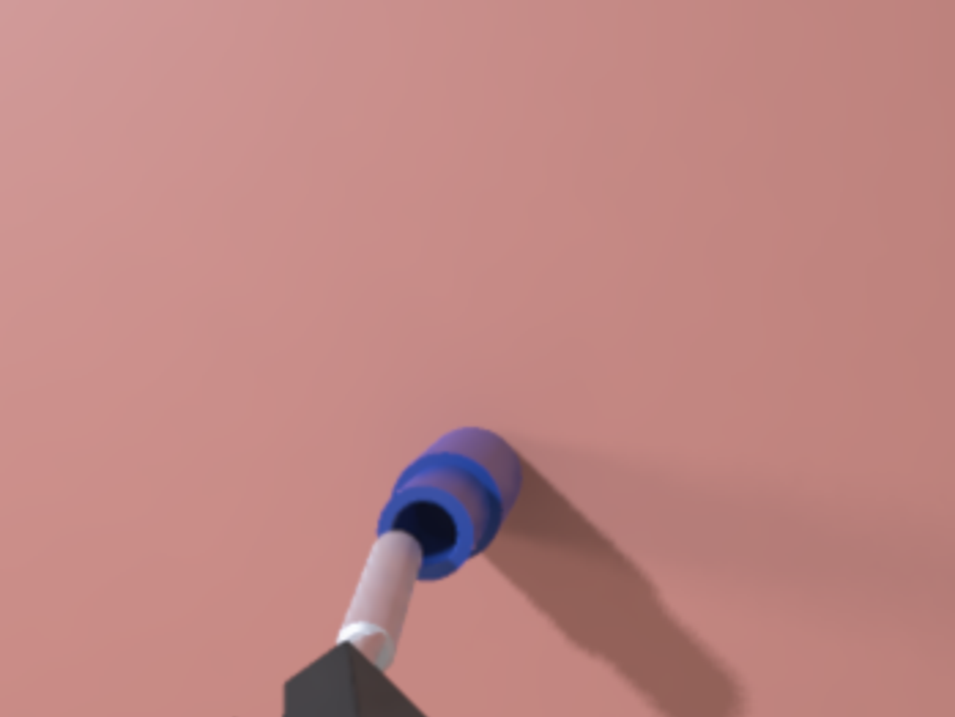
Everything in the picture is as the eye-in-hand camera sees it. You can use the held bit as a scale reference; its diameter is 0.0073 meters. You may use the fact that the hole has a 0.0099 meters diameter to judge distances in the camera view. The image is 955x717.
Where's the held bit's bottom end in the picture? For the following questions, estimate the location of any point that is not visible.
(397, 553)
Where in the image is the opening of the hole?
(424, 533)
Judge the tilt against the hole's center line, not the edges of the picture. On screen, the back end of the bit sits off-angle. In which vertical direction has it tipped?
Down
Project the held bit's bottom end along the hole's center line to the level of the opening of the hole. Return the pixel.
(403, 546)
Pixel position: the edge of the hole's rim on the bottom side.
(424, 566)
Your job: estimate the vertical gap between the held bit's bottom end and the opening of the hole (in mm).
4.9 mm
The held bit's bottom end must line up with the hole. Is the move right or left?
Right
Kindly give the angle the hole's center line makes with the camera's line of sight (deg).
16 degrees
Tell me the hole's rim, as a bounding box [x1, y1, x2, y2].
[392, 501, 457, 566]
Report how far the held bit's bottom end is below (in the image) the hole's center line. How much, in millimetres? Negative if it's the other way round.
2.1
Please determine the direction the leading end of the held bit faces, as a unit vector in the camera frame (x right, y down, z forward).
[0.17, -0.30, 0.94]
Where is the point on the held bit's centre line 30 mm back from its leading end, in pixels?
(369, 637)
